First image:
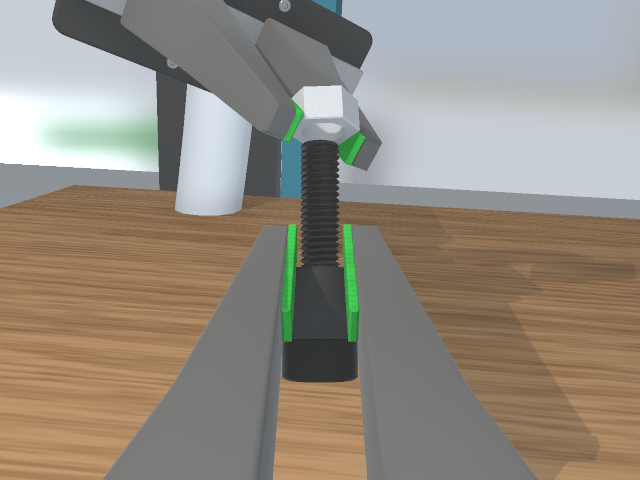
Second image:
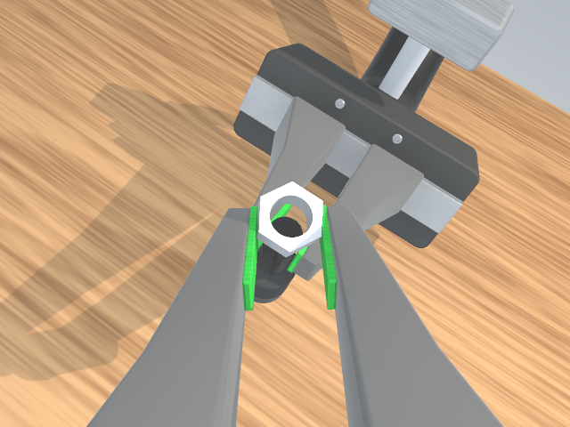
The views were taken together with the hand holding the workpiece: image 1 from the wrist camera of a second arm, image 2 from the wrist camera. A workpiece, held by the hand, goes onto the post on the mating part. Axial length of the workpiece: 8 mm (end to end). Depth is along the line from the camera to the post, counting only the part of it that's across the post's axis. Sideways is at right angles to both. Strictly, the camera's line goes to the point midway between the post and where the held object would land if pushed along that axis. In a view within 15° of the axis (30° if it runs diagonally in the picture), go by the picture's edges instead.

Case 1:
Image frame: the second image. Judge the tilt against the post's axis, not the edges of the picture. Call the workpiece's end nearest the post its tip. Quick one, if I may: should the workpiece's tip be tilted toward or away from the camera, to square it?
Toward
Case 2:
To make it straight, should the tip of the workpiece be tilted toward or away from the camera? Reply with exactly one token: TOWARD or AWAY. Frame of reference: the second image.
TOWARD
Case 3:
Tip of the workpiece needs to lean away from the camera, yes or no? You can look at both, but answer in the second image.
No
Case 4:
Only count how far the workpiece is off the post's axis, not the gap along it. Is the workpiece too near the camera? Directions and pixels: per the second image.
No
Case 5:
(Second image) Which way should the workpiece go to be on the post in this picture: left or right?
right
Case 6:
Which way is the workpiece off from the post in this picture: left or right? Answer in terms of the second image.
left
